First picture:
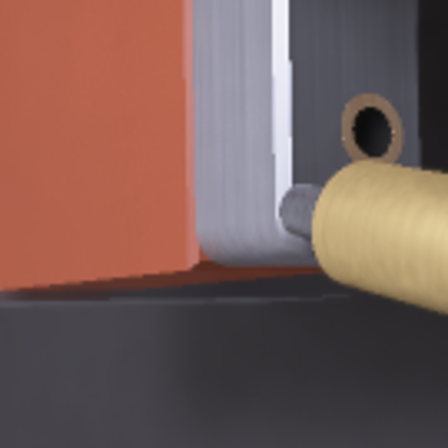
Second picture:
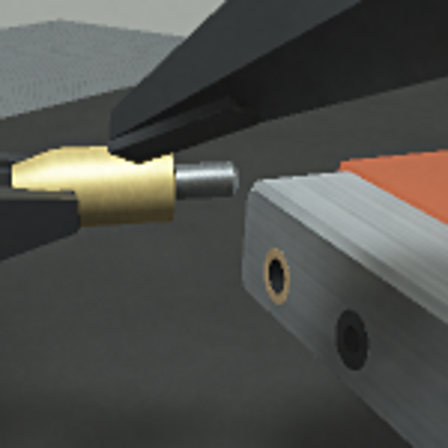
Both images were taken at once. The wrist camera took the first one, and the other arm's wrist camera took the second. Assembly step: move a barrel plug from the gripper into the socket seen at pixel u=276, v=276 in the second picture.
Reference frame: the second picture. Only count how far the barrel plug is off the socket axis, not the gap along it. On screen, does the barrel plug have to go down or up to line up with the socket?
Down
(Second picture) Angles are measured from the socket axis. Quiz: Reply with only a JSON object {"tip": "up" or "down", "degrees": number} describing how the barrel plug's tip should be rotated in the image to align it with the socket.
{"tip": "up", "degrees": 3}
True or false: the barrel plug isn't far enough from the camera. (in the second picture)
False
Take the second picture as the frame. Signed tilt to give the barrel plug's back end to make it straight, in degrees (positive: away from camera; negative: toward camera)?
-13°
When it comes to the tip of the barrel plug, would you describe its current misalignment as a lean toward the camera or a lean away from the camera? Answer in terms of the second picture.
Toward
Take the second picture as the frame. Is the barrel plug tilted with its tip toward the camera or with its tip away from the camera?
It's tilted 13° with its tip toward the camera.
